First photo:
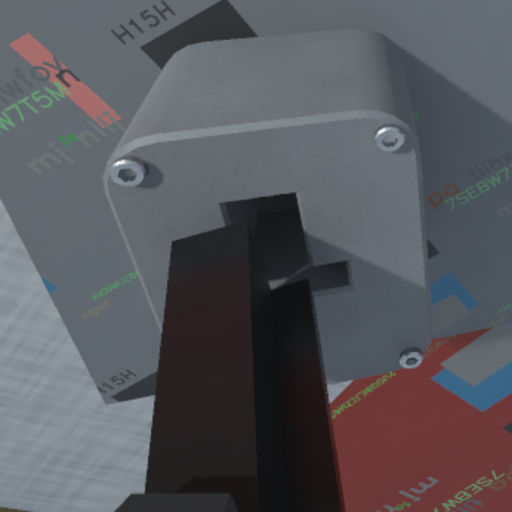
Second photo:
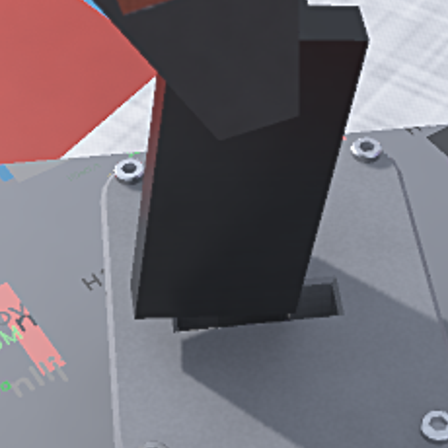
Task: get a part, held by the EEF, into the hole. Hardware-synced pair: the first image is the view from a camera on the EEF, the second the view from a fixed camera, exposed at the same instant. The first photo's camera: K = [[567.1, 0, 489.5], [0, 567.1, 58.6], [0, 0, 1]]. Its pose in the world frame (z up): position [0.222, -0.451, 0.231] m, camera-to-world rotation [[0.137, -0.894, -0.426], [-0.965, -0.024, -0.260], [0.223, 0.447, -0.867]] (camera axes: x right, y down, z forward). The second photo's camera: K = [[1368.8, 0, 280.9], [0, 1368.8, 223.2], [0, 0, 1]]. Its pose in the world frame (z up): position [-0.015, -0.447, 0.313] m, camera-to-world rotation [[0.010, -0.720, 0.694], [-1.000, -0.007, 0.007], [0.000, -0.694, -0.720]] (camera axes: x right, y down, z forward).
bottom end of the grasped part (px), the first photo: [229, 279]
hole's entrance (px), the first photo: [272, 252]
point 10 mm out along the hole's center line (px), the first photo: [266, 295]
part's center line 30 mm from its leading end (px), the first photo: [230, 447]
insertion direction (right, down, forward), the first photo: [-0.22, -0.45, 0.87]
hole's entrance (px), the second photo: [249, 261]
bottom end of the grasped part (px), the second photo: [205, 253]
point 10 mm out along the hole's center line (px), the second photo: [248, 219]
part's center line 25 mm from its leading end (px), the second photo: [225, 146]
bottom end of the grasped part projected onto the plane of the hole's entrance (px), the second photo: [206, 269]
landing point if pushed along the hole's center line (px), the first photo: [233, 263]

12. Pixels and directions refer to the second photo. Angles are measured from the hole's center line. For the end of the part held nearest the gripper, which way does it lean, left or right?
right

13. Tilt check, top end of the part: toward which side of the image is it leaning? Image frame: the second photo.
Right

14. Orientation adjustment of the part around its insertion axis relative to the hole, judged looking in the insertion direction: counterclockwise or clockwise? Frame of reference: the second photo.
clockwise

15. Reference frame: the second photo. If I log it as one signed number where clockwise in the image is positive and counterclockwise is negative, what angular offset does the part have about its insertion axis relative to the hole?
-2°

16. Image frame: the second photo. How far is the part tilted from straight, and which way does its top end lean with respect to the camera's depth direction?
3 degrees, top end toward the camera

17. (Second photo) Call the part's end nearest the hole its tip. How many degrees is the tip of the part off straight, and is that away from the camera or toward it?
3°, away from the camera

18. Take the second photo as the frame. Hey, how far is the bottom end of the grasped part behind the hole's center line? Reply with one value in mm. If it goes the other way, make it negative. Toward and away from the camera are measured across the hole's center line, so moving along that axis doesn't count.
-1.5

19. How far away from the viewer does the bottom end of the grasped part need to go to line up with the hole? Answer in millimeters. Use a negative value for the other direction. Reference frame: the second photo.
+1.5
